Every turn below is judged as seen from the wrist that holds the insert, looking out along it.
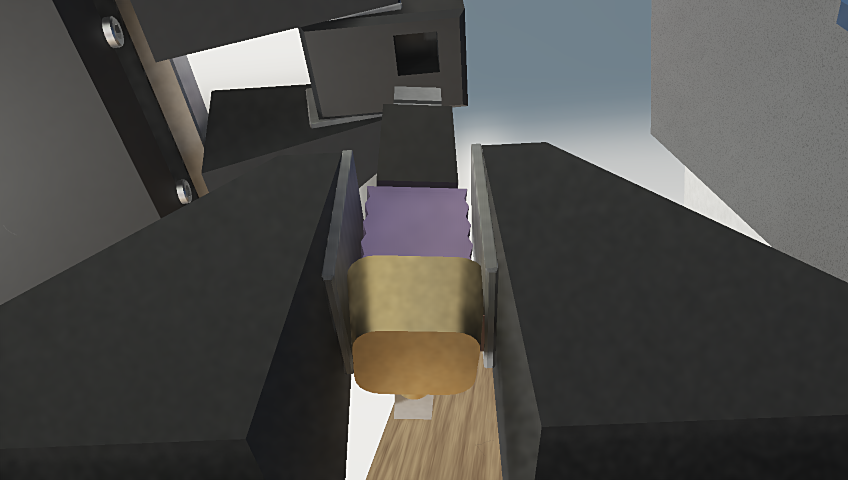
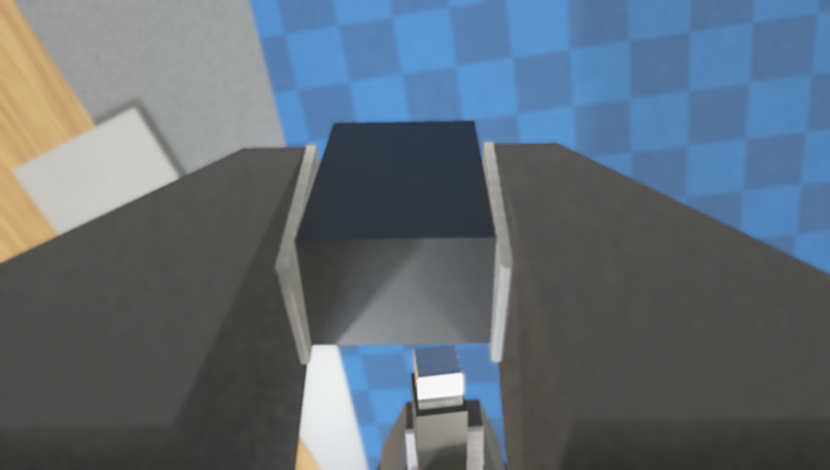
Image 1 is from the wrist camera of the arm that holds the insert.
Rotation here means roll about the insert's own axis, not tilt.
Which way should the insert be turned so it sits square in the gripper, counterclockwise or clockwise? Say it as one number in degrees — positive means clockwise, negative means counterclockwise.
-5.4
